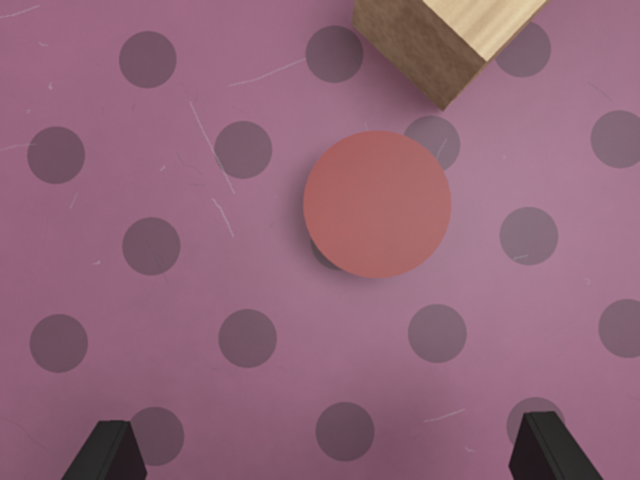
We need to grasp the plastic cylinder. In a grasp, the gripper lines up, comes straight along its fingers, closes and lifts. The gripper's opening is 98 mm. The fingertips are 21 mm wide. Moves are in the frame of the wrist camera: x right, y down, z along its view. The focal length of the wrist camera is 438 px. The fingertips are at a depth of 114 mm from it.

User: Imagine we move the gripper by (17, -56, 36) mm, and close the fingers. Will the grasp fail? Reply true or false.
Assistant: true

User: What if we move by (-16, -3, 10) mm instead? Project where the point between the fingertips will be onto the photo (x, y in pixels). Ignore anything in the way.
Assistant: (270, 416)

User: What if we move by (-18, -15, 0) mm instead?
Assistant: (257, 384)

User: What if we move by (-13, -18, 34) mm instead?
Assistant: (286, 342)
